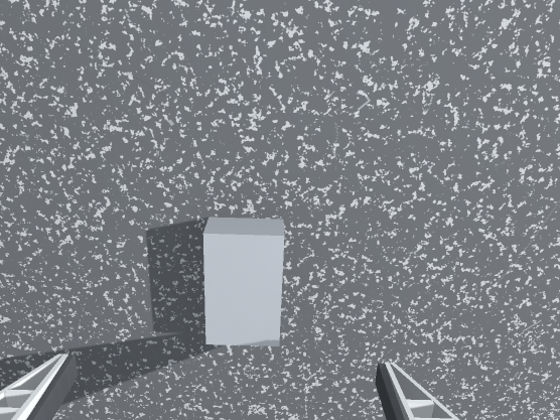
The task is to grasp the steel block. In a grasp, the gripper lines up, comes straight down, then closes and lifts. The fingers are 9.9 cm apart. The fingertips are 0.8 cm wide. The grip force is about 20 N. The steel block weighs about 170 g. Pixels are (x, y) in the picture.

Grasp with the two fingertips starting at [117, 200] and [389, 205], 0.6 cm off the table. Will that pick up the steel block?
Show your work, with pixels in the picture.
Way in: clear.
Between the pads: nothing. They close 0.4 cm to the side of it.
Answer: No.
